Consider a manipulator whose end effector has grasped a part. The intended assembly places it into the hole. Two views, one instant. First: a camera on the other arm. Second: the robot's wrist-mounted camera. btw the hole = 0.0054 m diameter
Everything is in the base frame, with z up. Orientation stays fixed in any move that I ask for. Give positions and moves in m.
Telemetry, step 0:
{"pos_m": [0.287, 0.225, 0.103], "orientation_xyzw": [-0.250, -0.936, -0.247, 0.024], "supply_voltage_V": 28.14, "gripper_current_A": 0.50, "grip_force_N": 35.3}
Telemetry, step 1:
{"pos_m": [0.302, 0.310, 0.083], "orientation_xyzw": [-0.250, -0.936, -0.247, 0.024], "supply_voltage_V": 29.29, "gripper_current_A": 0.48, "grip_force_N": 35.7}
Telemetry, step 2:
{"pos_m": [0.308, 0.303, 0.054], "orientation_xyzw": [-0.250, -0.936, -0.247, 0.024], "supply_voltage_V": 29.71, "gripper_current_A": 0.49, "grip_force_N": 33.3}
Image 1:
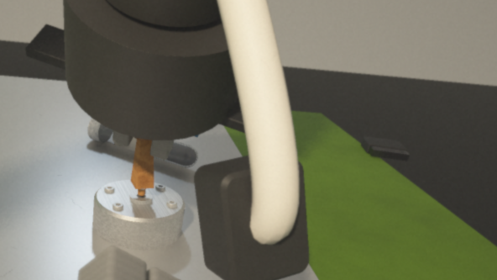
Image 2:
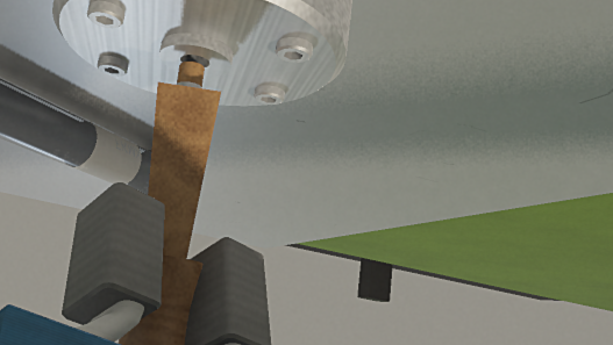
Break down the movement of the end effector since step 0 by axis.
[0.021, 0.078, -0.049]
